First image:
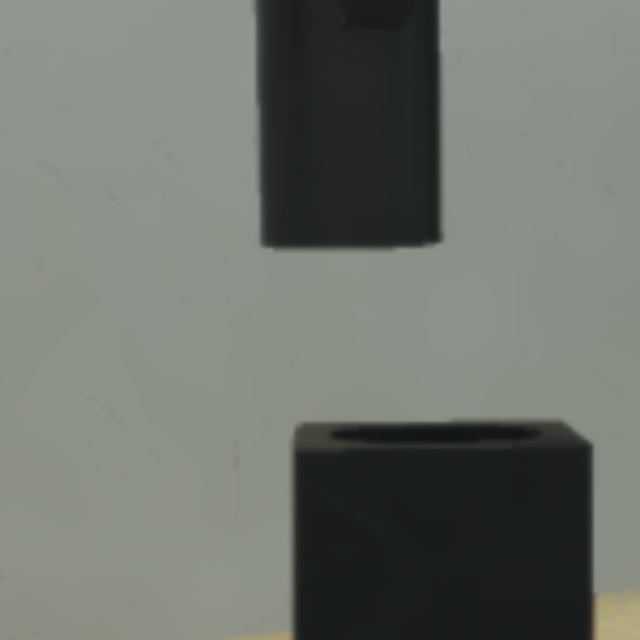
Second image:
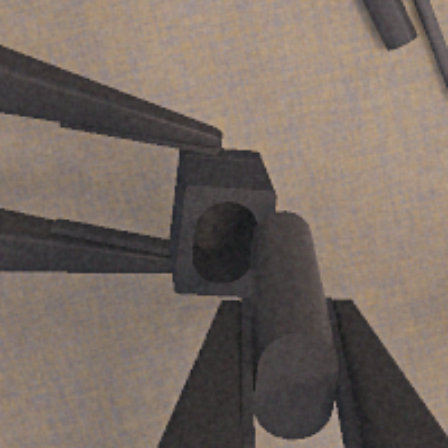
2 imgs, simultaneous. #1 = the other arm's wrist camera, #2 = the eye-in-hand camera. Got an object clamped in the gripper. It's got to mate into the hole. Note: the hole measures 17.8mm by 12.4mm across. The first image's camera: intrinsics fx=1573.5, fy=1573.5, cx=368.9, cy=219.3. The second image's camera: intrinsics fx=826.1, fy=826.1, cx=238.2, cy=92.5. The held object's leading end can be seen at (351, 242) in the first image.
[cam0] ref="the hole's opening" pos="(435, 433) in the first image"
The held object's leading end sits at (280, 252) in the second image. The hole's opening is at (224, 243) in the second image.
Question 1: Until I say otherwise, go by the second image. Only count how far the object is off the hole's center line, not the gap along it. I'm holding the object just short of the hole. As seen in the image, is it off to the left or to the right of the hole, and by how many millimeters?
To the right, 9.5 mm

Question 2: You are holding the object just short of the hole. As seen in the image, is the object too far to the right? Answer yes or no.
Yes
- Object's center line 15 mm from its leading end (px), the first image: (348, 70)
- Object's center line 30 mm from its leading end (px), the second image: (291, 345)
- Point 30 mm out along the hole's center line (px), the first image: (431, 71)
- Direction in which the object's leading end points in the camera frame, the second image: [0.00, -0.26, 0.97]
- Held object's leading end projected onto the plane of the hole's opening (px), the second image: (267, 214)

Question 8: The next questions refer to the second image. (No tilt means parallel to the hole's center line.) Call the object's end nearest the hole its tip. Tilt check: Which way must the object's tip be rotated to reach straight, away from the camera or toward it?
The tip must be rotated 3.1° toward the camera.

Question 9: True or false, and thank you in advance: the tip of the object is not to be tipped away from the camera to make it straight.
True
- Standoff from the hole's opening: 15.9 mm
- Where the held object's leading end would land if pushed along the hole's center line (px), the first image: (353, 424)
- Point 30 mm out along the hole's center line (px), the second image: (243, 327)

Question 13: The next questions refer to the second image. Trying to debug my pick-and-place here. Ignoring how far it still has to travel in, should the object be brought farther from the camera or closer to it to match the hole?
Farther

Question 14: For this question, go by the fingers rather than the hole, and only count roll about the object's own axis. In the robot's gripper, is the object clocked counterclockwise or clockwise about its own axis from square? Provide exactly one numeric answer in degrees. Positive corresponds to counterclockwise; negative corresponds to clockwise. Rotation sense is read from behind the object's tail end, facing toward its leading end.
-6.2

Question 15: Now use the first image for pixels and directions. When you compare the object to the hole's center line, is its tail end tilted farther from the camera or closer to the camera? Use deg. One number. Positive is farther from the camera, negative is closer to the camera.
-6.9

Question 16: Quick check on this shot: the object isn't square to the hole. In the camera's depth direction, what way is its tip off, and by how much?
Away from the camera, 6.9°
